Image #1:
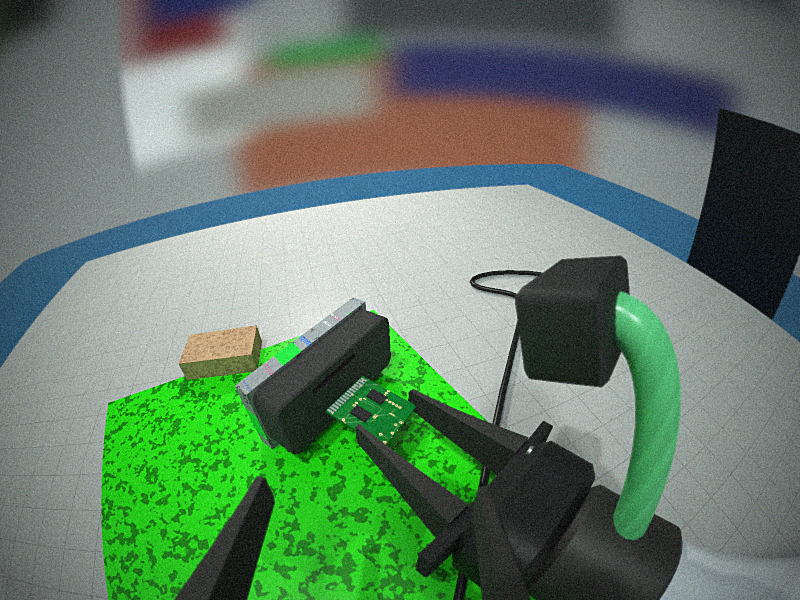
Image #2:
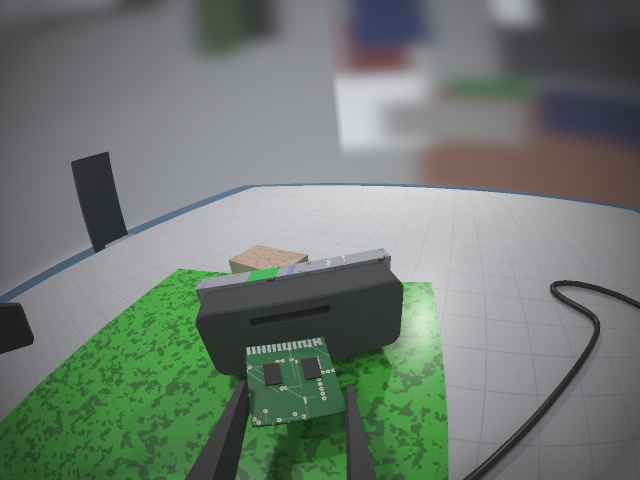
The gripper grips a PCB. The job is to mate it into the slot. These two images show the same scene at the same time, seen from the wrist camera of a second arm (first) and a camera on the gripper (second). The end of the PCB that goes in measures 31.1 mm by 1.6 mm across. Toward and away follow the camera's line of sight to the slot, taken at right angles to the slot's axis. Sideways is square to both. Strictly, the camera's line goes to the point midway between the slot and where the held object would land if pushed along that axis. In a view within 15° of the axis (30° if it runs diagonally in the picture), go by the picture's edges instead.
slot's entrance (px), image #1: (335, 373)
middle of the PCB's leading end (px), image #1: (344, 393)
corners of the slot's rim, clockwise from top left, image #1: (312, 390), (354, 352), (355, 358), (314, 395)
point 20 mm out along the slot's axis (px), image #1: (365, 388)
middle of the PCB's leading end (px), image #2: (284, 343)
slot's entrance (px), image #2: (290, 316)
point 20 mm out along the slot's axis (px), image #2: (295, 349)
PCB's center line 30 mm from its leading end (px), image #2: (298, 410)
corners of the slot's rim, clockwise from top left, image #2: (249, 319), (329, 305), (330, 312), (251, 326)
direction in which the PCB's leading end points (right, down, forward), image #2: [-0.23, -0.49, 0.84]
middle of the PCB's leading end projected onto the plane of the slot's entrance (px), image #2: (283, 329)
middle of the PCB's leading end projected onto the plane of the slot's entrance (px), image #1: (331, 386)
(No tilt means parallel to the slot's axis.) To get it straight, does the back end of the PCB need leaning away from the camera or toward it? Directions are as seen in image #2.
Toward the camera
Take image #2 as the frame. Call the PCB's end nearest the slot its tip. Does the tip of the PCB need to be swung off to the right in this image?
Yes.
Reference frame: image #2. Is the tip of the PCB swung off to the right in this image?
No.
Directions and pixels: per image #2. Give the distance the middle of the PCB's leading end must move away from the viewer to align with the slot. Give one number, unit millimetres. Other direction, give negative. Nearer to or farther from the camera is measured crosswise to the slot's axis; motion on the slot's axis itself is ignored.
-6.4
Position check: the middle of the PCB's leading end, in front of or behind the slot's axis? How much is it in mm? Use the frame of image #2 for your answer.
behind, 6.4 mm
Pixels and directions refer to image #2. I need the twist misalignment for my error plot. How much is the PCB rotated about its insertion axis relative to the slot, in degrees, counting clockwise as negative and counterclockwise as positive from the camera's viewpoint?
-5°
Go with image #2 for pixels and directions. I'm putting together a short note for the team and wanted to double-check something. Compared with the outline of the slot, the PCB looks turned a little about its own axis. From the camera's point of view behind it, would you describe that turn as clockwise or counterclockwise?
Clockwise
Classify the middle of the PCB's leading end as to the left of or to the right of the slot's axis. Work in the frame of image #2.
left
